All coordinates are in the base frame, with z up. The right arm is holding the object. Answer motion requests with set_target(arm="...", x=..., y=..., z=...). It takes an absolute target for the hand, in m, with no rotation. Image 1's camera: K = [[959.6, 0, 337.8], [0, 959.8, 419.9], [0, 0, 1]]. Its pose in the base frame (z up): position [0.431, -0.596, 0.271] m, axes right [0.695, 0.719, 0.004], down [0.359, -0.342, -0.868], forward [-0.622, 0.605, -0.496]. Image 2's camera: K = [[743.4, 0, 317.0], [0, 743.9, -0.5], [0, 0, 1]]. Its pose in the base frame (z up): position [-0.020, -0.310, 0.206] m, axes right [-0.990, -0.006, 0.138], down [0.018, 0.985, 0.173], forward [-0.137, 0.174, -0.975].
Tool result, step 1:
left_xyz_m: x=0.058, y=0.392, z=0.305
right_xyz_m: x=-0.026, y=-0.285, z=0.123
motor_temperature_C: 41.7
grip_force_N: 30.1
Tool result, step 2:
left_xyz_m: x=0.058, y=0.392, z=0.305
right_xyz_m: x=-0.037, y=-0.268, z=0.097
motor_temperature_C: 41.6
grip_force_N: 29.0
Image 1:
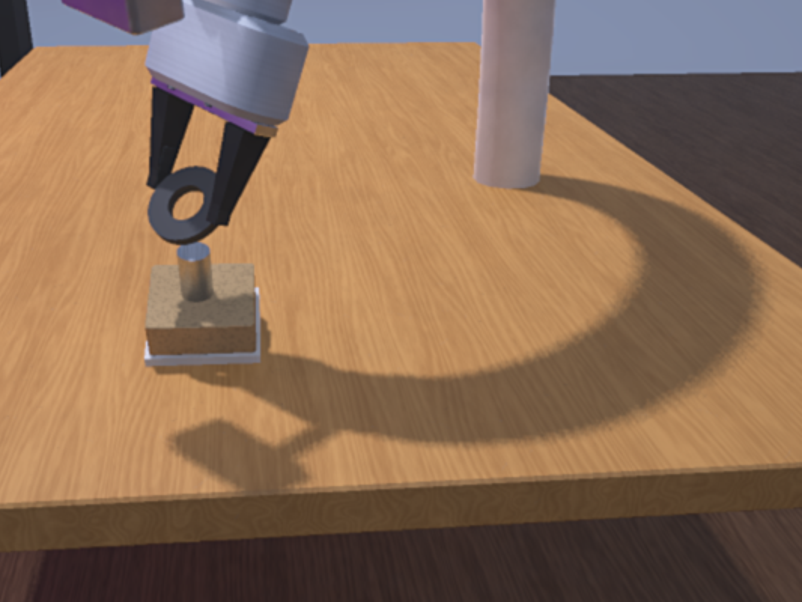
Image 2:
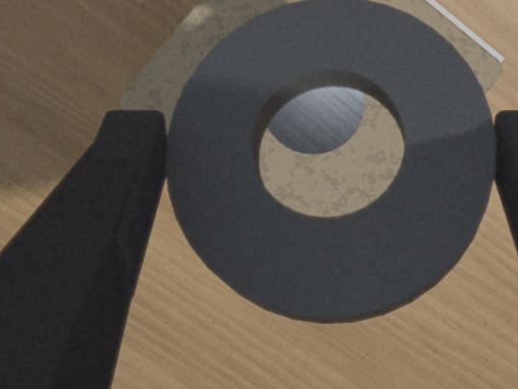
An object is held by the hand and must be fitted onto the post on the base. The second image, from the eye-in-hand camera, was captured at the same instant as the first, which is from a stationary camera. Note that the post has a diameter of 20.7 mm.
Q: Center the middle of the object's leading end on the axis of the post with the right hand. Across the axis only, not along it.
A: set_target(arm="right", x=-0.032, y=-0.272, z=0.095)

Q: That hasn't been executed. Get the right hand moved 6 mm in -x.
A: set_target(arm="right", x=-0.043, y=-0.268, z=0.097)
